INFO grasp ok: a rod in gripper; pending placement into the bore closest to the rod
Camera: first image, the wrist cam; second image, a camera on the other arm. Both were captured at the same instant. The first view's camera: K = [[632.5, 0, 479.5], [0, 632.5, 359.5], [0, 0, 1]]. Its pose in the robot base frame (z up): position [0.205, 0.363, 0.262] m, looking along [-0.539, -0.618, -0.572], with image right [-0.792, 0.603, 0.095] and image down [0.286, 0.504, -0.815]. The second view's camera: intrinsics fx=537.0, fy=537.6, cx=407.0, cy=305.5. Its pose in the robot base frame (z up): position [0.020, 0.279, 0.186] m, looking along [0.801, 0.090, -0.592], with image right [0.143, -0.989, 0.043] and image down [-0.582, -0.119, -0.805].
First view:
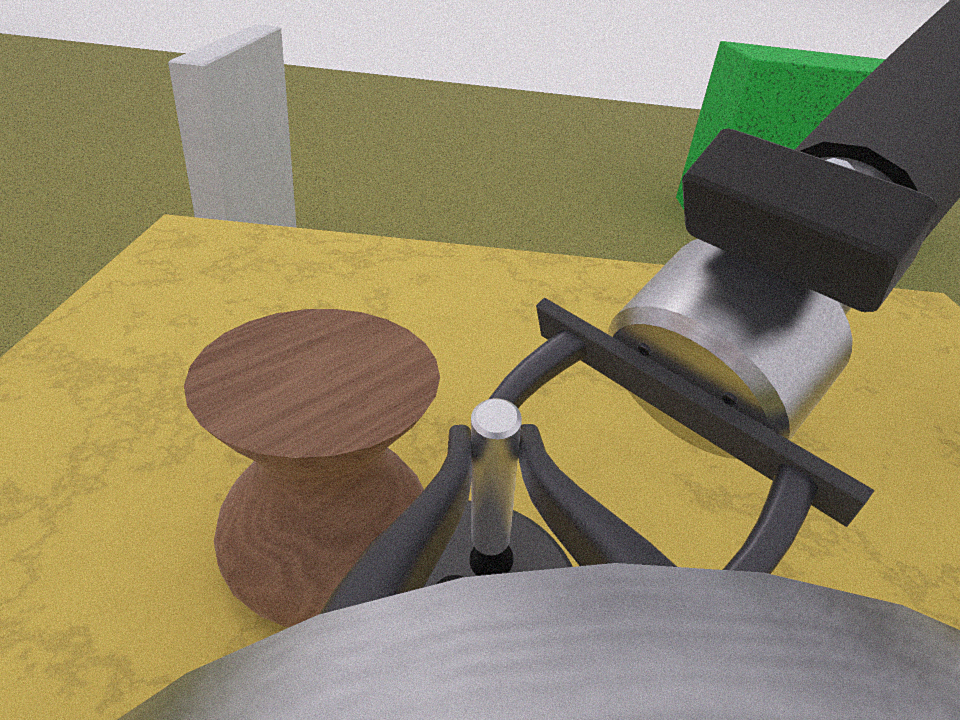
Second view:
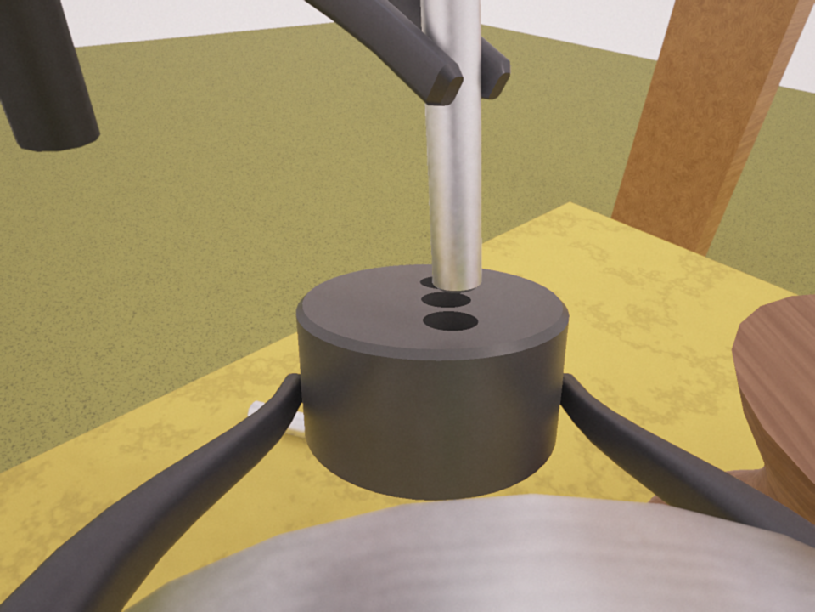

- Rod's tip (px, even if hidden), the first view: x=490, y=538
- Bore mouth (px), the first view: x=491, y=558
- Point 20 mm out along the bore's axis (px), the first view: x=486, y=527
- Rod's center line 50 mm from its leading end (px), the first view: x=495, y=436
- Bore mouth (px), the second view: x=450, y=320
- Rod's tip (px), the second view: x=457, y=285
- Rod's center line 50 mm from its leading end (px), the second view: x=451, y=36
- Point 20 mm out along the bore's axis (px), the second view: x=452, y=235
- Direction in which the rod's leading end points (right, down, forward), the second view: [0.06, 0.91, 0.40]
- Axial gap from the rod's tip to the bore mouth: 9.0 mm
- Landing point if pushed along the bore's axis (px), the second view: x=455, y=323
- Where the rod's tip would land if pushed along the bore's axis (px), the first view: x=492, y=552
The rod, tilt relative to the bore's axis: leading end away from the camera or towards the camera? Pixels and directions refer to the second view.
Away
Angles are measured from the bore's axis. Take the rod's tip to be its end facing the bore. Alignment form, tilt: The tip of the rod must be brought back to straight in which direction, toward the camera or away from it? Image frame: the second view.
The tip must be brought back 4.4° toward the camera.
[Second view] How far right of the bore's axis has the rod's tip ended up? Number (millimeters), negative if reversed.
+1.3
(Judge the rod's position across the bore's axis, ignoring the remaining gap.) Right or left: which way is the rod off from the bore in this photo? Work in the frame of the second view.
It's off to the right.
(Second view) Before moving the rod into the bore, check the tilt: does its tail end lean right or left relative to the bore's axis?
Left
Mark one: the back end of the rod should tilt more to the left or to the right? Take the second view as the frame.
right
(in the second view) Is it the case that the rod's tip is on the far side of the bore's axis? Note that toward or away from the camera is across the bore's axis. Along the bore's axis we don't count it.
No
